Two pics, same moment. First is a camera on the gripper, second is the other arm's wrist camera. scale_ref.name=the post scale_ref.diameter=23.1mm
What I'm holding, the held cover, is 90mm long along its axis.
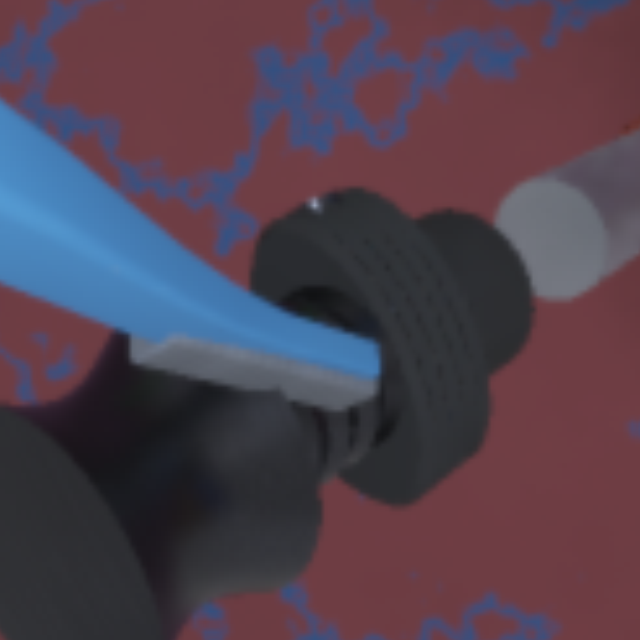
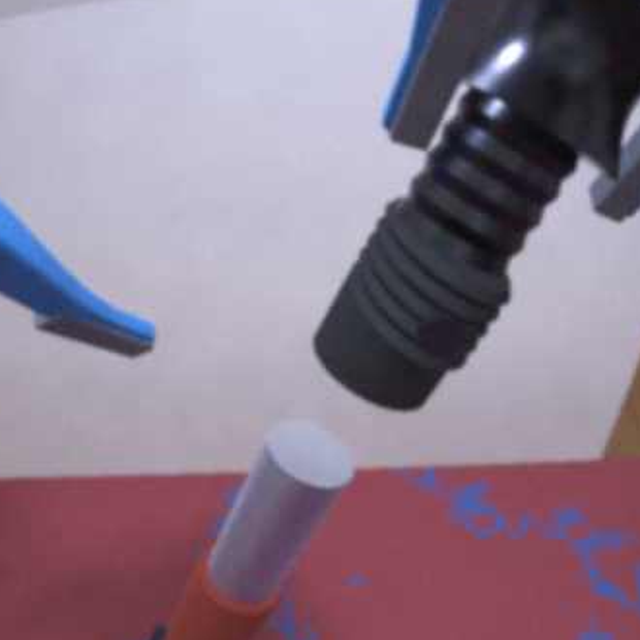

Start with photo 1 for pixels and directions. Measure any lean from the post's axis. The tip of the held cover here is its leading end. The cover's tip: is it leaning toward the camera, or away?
toward

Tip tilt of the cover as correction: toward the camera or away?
As correction, the tip should be tilted 1.7° away from the camera.

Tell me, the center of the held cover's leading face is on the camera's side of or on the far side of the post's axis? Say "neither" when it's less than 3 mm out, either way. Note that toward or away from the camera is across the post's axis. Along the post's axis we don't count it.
neither

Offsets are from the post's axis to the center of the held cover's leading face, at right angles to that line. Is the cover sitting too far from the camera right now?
Yes
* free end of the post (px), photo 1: (549, 240)
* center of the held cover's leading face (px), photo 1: (460, 292)
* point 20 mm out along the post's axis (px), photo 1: (494, 272)
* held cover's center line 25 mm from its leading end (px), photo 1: (369, 347)
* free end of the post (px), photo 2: (311, 451)
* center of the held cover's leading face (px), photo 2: (371, 367)
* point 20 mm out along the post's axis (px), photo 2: (346, 390)
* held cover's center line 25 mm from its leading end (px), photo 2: (429, 274)
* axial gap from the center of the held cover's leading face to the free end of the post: 27.7 mm
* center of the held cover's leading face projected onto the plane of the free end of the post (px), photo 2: (320, 454)
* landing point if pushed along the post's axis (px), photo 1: (539, 244)
